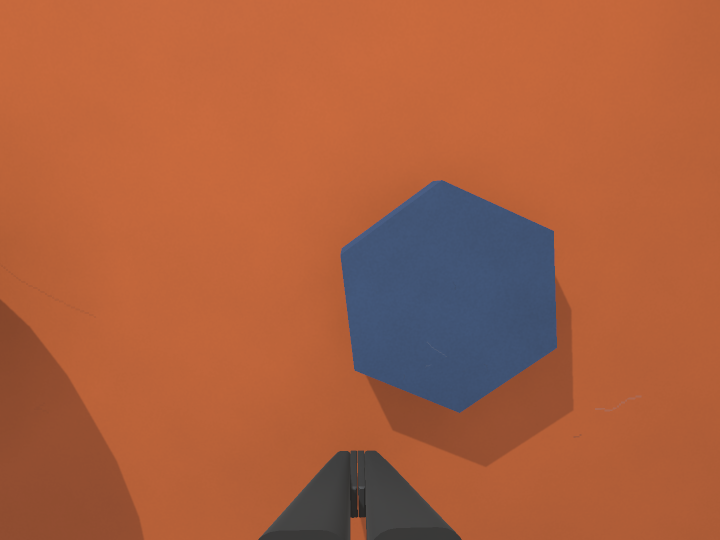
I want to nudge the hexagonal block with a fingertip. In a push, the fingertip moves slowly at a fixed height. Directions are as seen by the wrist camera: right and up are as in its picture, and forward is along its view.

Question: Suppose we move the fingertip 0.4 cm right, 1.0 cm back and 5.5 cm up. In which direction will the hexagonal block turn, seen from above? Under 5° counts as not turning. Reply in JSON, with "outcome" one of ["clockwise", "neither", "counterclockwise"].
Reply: {"outcome": "clockwise"}
